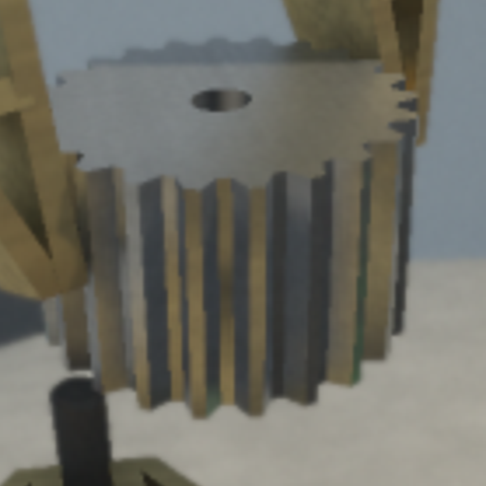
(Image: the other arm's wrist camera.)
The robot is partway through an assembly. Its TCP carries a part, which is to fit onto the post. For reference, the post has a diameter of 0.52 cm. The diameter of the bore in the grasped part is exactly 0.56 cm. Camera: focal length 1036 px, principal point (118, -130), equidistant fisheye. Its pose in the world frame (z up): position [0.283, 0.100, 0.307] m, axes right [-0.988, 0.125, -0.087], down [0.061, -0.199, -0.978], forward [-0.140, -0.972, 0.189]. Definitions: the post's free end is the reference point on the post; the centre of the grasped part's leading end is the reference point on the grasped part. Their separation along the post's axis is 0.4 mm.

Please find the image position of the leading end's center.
(225, 306)

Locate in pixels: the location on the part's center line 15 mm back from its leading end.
(222, 174)

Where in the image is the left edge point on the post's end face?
(55, 389)

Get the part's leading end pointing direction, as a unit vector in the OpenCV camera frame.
[0.06, 0.99, 0.16]

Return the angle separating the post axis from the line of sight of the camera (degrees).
51.9

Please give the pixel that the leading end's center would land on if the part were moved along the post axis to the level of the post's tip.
(225, 309)

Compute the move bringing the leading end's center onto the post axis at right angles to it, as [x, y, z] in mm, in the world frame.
[15.9, 8.6, -3.7]

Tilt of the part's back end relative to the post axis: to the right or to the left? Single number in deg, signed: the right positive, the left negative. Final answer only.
0.6

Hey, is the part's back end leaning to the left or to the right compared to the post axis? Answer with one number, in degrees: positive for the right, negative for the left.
0.6

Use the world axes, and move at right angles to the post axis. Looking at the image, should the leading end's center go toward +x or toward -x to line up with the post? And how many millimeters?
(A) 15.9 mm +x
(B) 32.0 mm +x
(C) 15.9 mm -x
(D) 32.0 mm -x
A

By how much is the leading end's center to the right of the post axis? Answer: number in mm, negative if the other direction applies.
14.4

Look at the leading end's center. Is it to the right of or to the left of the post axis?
Right

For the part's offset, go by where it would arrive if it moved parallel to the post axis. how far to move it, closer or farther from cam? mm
closer, 11.5 mm

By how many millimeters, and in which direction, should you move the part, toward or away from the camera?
11.5 mm toward the camera

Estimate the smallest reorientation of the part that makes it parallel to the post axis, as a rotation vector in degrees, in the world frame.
[0, 1, 0]
